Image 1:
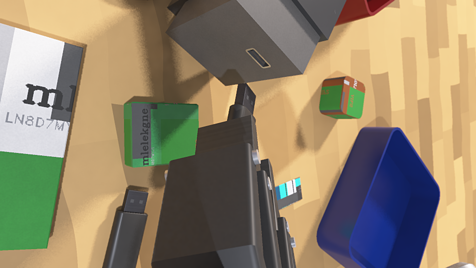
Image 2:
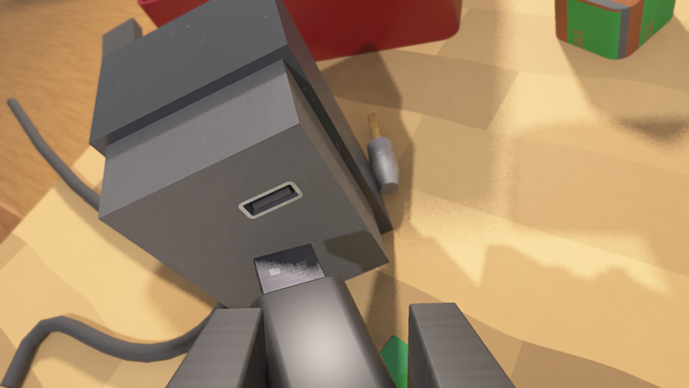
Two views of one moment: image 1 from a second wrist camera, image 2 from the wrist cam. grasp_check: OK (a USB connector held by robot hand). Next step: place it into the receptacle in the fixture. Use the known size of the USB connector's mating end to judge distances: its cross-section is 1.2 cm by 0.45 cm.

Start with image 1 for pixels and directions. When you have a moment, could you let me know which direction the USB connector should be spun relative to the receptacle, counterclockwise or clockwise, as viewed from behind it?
Counterclockwise

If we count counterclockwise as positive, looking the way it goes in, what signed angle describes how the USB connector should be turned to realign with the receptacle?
23°

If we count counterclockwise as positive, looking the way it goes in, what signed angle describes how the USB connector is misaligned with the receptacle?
-23°

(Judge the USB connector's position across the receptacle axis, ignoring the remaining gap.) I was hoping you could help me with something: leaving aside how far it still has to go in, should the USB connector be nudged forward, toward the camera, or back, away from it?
back

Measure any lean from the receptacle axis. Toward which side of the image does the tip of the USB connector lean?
Left

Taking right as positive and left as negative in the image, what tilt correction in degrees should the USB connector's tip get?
16°

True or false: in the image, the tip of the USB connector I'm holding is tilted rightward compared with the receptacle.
False

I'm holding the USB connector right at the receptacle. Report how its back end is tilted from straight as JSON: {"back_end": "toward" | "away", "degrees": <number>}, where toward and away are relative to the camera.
{"back_end": "toward", "degrees": 5}

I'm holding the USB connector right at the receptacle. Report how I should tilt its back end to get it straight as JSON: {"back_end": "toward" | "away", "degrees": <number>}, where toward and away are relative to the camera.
{"back_end": "away", "degrees": 5}

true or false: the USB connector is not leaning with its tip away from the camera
false

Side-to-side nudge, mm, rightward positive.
-2 mm
